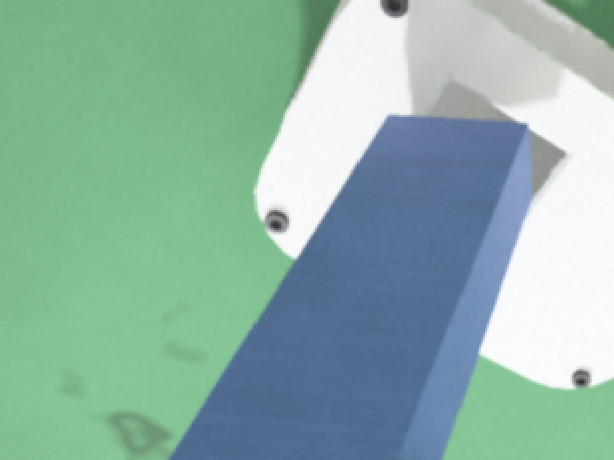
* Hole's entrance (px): [490, 150]
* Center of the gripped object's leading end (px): [461, 158]
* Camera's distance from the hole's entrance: 15.6 cm
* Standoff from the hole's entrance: 7.6 mm
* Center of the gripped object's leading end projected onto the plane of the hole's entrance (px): [464, 133]
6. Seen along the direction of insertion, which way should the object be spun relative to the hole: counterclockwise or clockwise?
It should be spun clockwise.
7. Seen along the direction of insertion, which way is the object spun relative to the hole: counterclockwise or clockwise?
It's spun counterclockwise.
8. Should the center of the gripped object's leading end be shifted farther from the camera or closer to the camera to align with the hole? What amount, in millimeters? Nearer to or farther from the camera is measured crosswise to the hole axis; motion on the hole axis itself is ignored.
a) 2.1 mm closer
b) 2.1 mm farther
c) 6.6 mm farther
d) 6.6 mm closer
b
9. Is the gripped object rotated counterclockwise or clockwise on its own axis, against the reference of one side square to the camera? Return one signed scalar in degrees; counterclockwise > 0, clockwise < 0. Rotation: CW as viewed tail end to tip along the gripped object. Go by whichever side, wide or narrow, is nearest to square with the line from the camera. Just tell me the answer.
28
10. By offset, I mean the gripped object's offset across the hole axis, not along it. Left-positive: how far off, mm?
4.1 mm
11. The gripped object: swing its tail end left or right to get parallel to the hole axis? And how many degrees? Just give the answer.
9° right
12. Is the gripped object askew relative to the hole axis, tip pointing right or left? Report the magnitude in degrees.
9° right
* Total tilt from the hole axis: 9°
